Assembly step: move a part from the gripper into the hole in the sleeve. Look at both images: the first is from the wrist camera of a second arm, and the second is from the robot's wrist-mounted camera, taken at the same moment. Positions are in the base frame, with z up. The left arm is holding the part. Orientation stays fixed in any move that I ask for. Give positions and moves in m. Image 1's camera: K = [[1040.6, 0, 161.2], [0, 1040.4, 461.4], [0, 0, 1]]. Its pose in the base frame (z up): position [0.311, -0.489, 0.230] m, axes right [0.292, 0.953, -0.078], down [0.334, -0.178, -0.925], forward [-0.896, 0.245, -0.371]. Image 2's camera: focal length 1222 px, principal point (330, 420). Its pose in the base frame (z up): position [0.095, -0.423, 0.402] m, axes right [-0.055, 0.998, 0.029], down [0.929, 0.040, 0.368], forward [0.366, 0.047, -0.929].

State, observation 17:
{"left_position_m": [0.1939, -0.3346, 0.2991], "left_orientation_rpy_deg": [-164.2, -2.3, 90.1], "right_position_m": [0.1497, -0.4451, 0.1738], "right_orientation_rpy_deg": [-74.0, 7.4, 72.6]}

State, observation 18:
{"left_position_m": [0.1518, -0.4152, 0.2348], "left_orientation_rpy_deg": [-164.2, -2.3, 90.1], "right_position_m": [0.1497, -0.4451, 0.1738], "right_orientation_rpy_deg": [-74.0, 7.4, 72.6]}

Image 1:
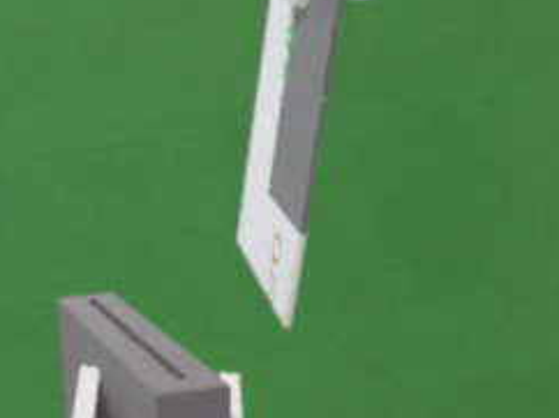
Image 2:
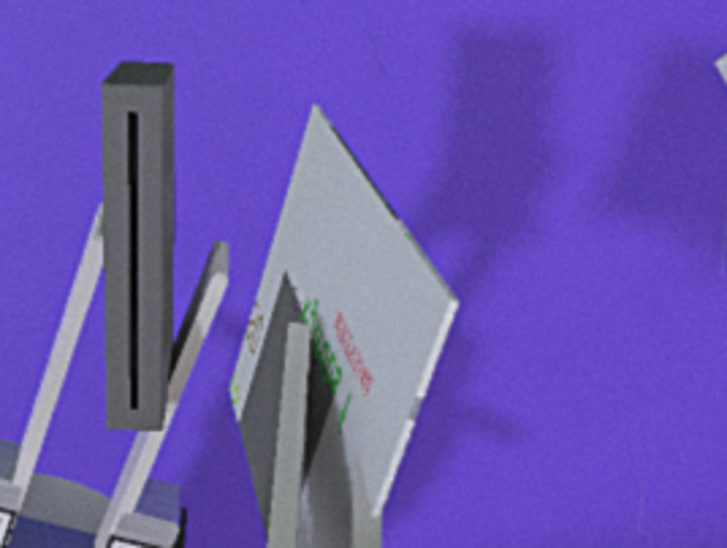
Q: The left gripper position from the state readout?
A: [0.1518, -0.4152, 0.2348]
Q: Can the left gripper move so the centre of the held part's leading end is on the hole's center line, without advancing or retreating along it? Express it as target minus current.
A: [0.0049, -0.0245, 0.0009]
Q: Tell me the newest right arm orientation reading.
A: [-74.0, 7.4, 72.6]
